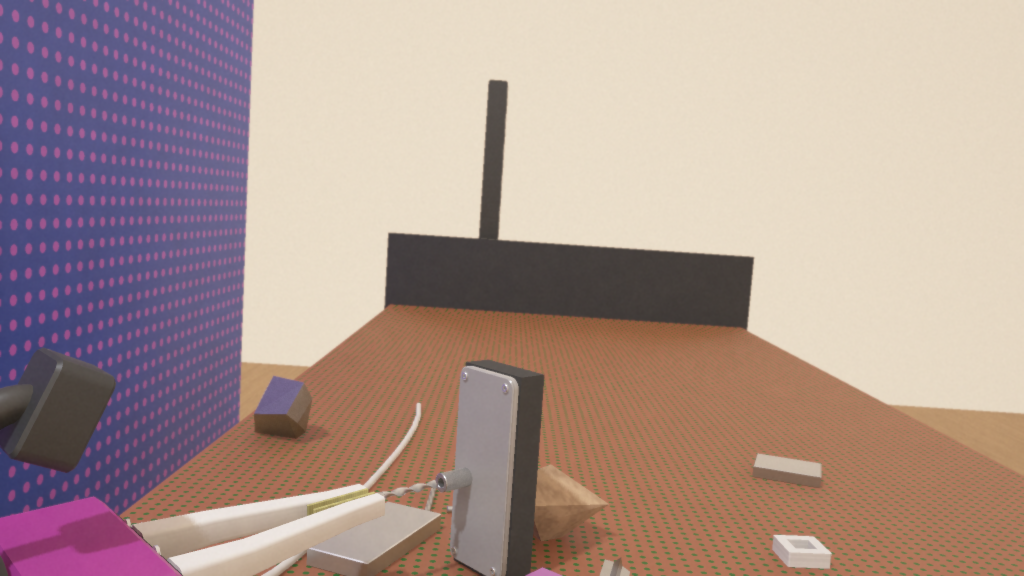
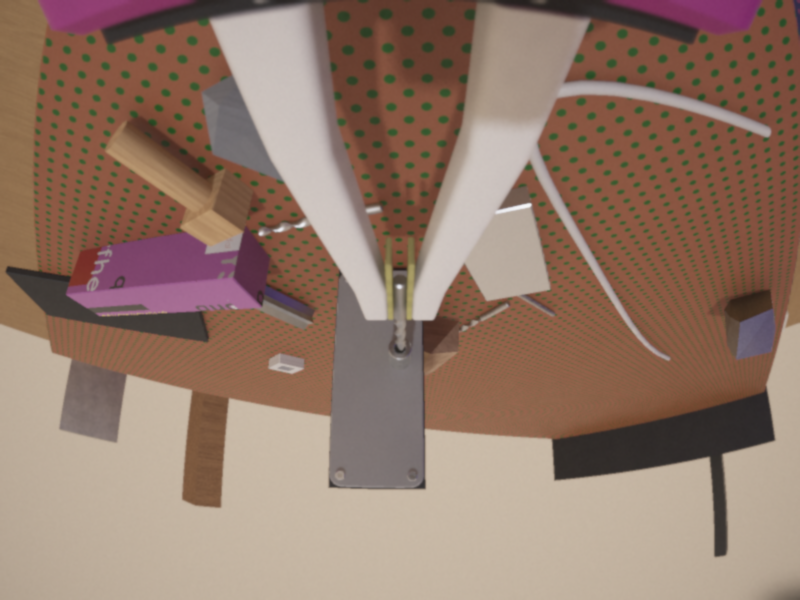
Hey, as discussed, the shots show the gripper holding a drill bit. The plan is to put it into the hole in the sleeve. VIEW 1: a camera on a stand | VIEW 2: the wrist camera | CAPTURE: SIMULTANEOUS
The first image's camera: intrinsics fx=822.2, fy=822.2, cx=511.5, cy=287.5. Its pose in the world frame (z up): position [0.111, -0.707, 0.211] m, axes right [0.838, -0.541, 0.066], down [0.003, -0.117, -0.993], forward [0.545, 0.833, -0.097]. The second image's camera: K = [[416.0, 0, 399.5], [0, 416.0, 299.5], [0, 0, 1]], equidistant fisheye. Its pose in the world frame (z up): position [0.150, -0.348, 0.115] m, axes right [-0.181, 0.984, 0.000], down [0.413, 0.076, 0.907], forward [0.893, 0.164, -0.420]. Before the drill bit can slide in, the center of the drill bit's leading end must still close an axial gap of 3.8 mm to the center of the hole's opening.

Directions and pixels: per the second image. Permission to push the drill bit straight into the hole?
Yes. It's lined up and straight, so slide it straight in.

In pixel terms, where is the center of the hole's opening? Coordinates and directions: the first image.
[440, 483]

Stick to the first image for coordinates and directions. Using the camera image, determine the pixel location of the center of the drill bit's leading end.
[435, 484]

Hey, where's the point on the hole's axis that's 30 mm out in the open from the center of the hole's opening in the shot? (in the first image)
[396, 493]

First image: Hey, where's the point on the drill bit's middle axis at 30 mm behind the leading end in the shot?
[390, 494]

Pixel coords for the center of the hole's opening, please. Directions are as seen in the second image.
[399, 348]

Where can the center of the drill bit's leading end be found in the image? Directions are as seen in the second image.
[400, 345]

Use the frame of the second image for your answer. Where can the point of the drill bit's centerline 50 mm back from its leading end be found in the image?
[400, 298]

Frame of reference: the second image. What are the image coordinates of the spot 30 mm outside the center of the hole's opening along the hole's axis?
[399, 324]

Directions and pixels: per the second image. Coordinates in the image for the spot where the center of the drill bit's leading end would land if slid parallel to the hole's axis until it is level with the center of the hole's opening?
[400, 348]

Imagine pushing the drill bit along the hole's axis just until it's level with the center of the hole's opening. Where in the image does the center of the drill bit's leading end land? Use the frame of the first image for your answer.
[440, 482]
